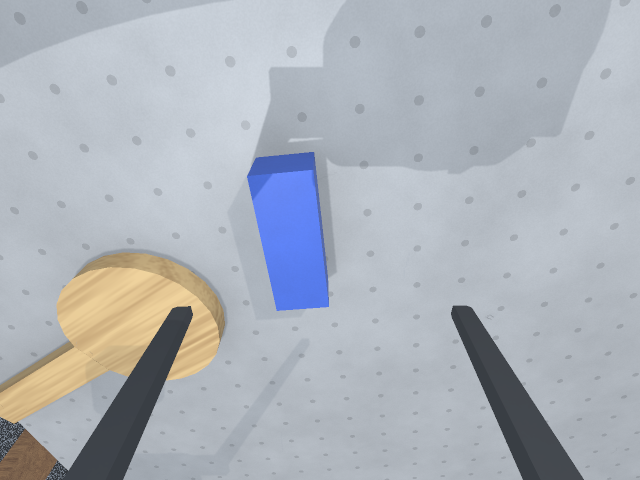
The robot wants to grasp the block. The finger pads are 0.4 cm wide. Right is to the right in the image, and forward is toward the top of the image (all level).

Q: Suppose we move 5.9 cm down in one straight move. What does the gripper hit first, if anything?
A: Nothing
